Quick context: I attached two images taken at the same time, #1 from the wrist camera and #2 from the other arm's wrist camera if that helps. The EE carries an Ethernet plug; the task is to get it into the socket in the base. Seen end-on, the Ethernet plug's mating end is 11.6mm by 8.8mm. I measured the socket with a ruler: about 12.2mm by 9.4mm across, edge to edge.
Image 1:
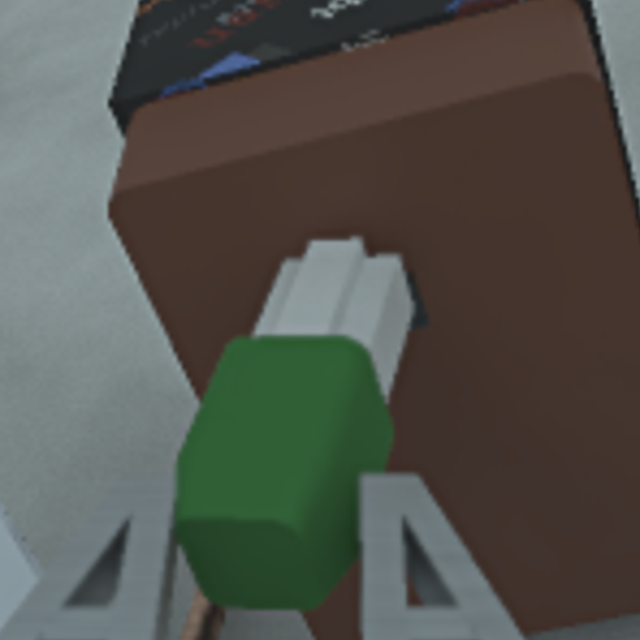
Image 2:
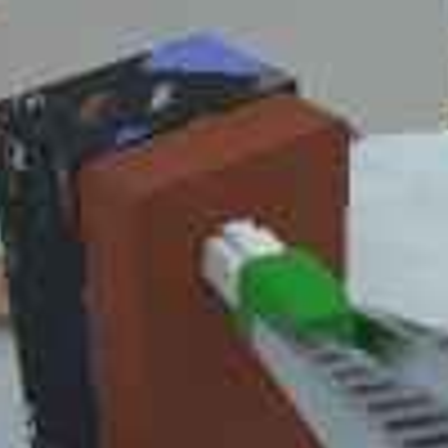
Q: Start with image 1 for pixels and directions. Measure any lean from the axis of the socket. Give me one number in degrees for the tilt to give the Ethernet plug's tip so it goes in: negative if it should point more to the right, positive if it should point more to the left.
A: +13°

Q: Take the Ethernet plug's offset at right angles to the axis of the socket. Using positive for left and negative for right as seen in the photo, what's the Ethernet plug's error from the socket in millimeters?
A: +1.3 mm

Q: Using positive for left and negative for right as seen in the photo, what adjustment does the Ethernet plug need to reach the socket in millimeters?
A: -1.3 mm

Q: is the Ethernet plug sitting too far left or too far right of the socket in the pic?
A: too far left

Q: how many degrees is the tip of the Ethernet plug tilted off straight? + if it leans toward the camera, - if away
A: +4°

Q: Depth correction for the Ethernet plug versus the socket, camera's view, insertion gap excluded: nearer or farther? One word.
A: farther
